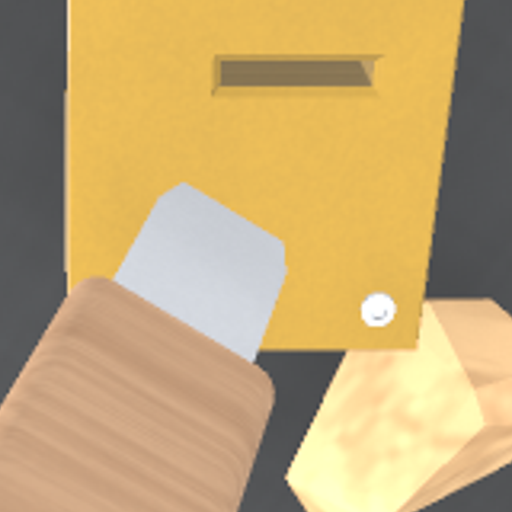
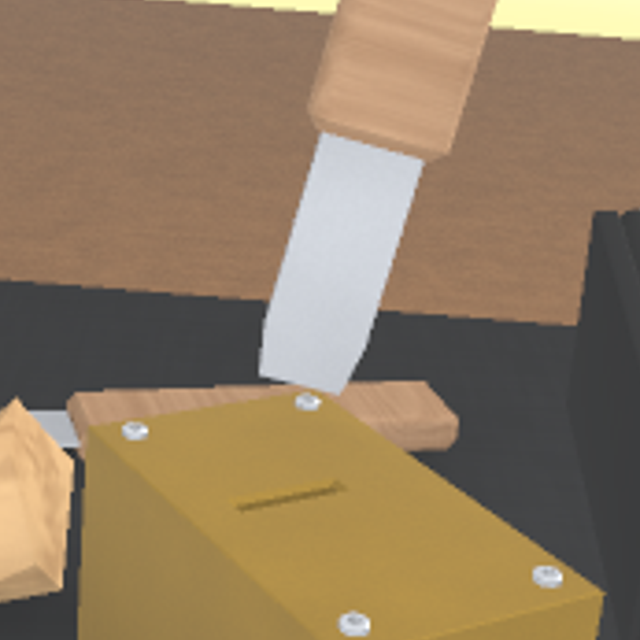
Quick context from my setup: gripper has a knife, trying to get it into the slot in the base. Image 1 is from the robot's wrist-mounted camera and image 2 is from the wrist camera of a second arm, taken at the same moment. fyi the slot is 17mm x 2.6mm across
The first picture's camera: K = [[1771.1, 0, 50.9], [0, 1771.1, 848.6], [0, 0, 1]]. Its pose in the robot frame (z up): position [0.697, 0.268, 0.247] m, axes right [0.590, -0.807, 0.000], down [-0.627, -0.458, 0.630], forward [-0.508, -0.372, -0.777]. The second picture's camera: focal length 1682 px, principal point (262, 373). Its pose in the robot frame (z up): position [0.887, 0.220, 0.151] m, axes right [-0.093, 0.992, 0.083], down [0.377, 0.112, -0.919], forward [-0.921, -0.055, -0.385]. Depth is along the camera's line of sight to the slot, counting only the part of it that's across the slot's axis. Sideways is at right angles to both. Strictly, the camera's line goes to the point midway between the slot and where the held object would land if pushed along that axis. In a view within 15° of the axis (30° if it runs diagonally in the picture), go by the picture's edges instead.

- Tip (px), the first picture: (232, 214)
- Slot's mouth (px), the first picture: (297, 76)
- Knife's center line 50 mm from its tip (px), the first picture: (141, 412)
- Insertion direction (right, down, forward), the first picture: [0.00, -0.63, 0.78]
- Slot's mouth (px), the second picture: (288, 494)
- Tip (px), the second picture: (299, 384)
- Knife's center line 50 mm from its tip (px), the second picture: (398, 62)
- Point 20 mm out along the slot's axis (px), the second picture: (301, 368)
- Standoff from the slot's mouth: 11.8 mm
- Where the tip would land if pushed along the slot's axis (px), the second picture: (292, 455)
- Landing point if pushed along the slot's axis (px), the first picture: (224, 178)

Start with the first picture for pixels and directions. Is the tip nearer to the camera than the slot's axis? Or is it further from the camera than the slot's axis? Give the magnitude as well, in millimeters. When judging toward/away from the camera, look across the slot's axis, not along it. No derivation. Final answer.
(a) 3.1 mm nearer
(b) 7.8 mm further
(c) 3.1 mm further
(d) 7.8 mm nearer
b

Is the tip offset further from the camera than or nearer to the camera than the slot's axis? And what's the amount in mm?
Further, 7.8 mm

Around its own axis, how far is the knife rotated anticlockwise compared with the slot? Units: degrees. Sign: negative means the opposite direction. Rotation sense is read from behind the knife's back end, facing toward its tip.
-26

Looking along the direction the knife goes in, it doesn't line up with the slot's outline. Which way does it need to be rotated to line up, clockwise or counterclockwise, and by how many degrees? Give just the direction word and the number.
counterclockwise 26

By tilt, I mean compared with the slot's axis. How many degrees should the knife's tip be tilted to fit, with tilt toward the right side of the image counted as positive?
-13°

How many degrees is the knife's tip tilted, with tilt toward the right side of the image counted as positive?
13°

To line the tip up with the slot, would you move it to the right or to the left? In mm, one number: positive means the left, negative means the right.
-10.9

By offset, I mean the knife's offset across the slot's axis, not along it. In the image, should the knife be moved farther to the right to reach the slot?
Yes
